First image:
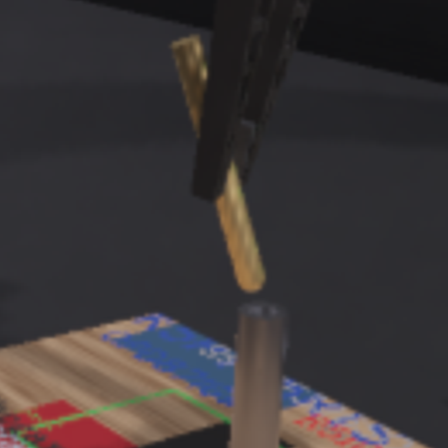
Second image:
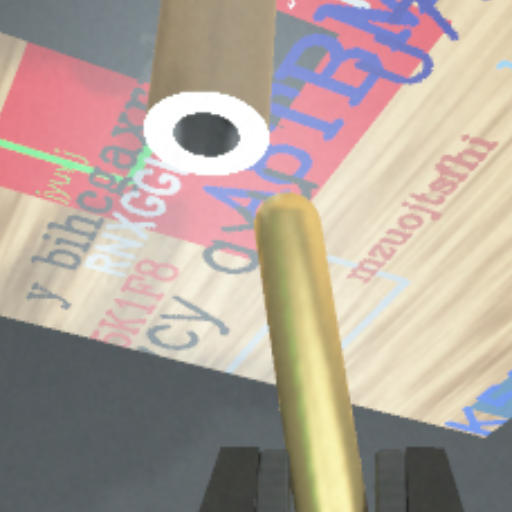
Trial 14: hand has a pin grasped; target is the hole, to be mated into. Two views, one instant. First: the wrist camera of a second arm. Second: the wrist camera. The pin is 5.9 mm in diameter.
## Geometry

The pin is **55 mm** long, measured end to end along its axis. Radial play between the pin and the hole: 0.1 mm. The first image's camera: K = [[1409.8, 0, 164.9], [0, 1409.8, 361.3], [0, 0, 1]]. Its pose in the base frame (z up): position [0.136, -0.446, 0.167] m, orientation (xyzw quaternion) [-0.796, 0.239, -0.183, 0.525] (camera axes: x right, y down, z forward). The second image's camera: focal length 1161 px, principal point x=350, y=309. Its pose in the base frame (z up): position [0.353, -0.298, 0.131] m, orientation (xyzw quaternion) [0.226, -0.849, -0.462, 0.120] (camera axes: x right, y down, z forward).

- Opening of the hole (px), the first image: x=264, y=310
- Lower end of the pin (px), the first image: x=254, y=289
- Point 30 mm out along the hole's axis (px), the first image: x=273, y=178
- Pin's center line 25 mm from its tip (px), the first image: x=224, y=181
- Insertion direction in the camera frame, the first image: [-0.04, 0.92, 0.38]
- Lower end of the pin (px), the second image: x=283, y=195
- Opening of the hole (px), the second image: x=206, y=135
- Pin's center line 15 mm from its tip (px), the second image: x=308, y=360
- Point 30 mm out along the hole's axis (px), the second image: x=178, y=431
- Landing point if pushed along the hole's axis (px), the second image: x=285, y=134
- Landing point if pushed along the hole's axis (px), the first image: x=252, y=320
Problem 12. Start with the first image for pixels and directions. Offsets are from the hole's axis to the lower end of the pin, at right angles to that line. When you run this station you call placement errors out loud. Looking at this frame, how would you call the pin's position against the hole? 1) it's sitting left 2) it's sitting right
1
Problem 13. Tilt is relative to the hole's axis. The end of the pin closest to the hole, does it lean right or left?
It leans right.
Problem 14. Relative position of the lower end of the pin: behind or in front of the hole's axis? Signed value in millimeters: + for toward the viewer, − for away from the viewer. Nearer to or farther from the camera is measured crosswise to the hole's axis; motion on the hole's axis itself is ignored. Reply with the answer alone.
+6.8
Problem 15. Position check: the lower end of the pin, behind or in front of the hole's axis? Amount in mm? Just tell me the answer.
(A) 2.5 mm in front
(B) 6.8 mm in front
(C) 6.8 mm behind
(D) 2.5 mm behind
B
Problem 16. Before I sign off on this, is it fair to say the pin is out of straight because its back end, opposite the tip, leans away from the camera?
No
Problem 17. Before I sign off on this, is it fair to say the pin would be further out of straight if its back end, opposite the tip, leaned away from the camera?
No
